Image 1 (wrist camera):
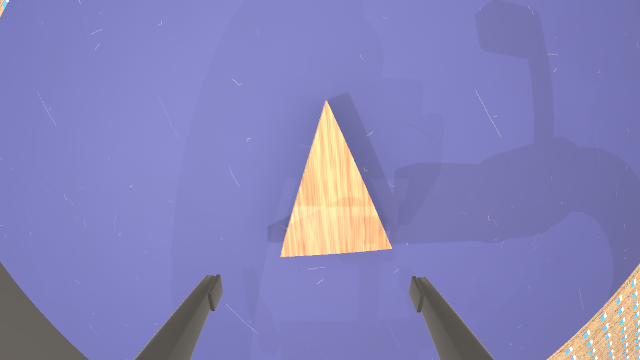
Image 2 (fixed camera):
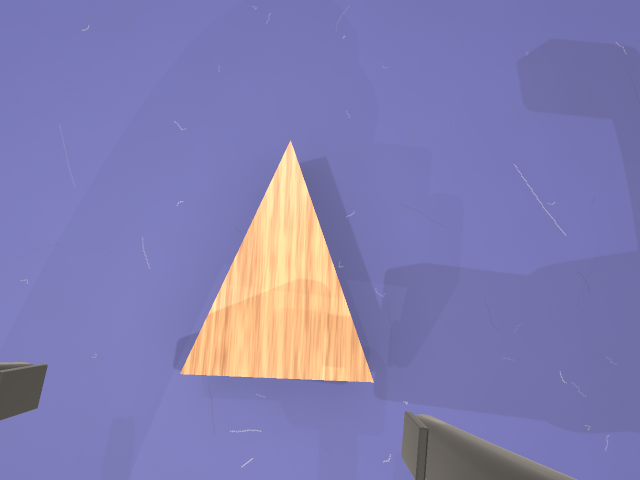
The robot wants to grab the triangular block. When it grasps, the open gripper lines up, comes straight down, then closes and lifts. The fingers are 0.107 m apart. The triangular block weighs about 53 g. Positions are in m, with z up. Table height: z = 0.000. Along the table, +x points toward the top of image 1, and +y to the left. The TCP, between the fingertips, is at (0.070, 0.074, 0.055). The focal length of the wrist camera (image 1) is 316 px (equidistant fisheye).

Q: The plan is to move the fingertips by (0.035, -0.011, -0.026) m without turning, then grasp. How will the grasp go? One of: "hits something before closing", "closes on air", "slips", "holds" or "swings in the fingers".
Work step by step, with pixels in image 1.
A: Open fingertips: (244, 211) and (422, 212)
Their height above the table: 0.029 m
Way in: clear.
Between the pads: nothing. They close 0.003 m short of it.
Answer: closes on air
